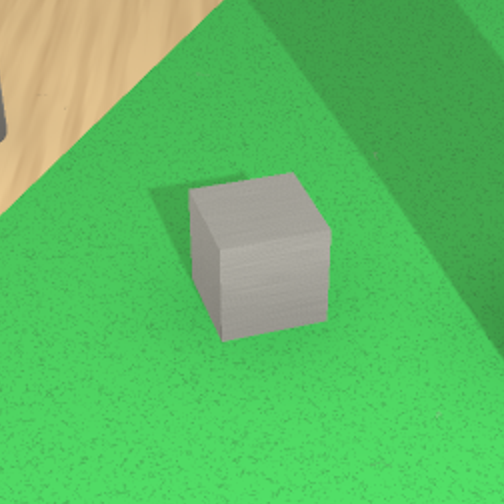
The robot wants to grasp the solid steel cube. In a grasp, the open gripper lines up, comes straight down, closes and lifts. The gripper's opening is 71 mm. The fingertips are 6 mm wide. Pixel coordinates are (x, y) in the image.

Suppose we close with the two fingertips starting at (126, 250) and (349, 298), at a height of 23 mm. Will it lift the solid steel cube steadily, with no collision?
No
